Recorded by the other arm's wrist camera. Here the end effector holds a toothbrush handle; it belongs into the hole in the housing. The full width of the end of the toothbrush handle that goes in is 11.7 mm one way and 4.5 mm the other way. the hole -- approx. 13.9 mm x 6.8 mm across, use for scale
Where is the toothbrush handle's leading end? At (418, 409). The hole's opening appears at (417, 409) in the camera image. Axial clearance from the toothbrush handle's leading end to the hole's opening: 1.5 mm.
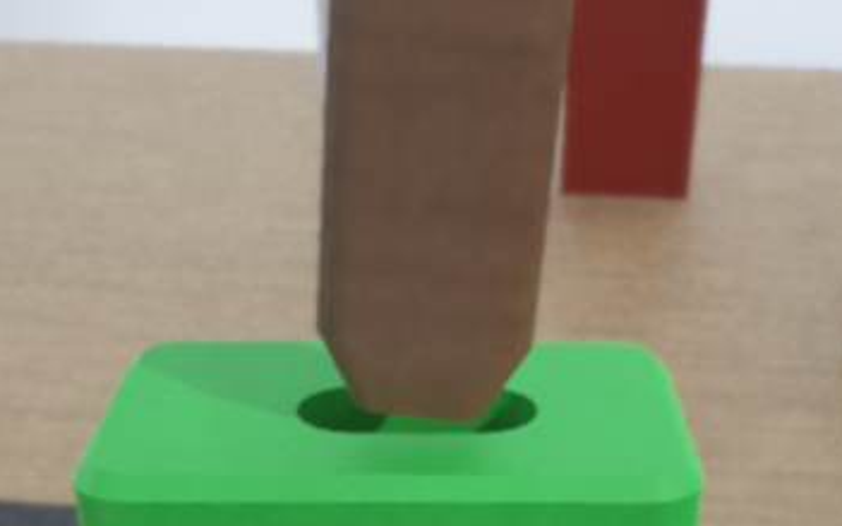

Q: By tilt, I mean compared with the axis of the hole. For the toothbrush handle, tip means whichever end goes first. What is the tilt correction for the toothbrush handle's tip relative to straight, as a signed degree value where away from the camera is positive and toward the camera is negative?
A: +5°

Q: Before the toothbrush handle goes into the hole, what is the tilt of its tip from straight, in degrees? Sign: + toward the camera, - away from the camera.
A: +5°

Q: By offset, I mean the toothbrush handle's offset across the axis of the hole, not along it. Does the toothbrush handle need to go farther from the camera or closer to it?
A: Farther from the camera, by 4 mm.

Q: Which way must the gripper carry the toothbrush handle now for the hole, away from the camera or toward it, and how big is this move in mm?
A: Away from the camera, 4 mm.

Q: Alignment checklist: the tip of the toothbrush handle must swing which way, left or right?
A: right

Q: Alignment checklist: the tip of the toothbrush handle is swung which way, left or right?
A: left

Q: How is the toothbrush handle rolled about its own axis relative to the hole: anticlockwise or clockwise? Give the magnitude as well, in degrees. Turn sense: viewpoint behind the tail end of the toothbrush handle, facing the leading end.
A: Clockwise, 5 degrees

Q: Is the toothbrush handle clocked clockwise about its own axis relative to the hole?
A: Yes

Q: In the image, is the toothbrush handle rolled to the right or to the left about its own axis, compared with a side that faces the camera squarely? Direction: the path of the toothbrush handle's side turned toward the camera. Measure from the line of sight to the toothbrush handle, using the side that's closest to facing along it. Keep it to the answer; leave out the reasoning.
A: Left
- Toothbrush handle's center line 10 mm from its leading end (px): (433, 219)
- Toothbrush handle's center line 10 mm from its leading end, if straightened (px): (416, 222)
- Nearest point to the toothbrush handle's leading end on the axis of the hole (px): (416, 383)
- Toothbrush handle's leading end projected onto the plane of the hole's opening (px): (418, 435)
